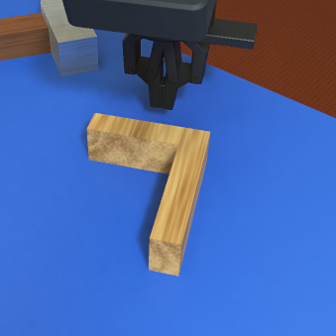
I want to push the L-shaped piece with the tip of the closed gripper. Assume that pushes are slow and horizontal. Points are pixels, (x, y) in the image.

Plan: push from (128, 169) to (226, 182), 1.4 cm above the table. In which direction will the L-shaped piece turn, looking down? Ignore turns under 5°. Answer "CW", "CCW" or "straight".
straight
